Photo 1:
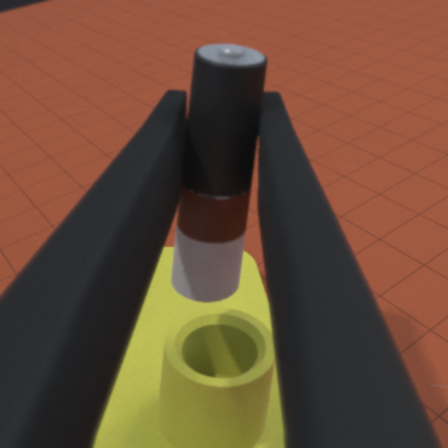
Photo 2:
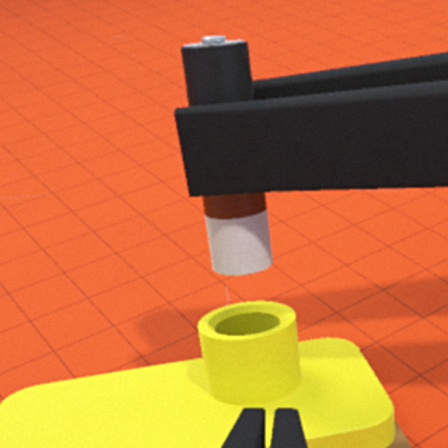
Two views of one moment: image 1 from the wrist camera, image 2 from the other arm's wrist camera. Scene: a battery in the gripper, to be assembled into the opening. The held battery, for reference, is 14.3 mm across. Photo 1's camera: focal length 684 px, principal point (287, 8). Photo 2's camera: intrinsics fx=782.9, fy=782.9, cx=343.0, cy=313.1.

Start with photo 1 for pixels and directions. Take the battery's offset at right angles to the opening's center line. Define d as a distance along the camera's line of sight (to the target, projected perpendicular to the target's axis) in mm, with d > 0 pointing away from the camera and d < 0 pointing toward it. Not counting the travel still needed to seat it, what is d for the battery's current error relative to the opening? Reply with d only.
-1
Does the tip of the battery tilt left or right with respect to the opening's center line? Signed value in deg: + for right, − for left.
0
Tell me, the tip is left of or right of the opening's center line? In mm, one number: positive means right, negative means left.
-5
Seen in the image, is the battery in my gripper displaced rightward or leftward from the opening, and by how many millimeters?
Leftward, 5 mm
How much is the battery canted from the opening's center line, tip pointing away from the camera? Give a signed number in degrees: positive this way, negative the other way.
0
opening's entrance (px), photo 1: (220, 343)
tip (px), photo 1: (205, 281)
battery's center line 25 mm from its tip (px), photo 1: (217, 172)
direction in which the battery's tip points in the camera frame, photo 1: [-0.13, 0.97, 0.22]
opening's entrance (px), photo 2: (246, 319)
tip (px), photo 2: (243, 266)
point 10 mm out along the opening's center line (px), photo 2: (241, 282)
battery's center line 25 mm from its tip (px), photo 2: (229, 160)
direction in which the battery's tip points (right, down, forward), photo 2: [0.07, 0.92, 0.39]
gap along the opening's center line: 16 mm
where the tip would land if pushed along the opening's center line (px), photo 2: (251, 326)
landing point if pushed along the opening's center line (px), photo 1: (197, 346)
